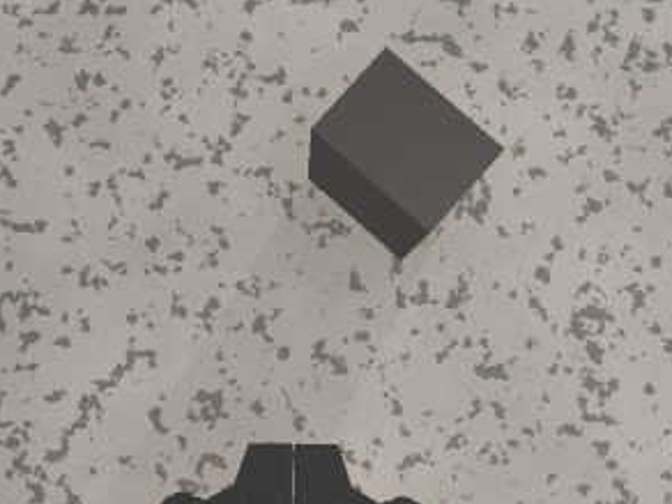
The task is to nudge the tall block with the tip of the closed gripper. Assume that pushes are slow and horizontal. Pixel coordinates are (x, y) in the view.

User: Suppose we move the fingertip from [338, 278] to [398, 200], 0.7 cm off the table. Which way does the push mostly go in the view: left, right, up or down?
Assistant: up

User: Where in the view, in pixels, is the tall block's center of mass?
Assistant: [394, 165]

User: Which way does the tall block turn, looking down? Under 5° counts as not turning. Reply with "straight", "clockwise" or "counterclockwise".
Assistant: counterclockwise
